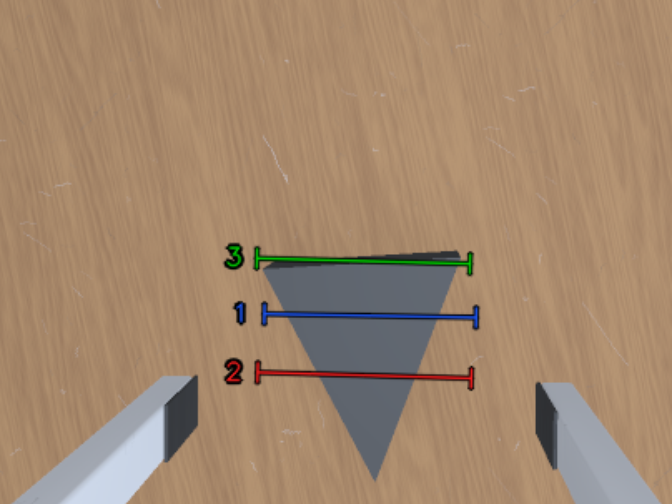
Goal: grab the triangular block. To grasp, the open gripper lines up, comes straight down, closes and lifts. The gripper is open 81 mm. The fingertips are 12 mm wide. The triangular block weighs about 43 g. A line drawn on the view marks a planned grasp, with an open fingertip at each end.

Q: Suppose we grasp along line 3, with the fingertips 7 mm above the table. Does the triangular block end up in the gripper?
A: Yes
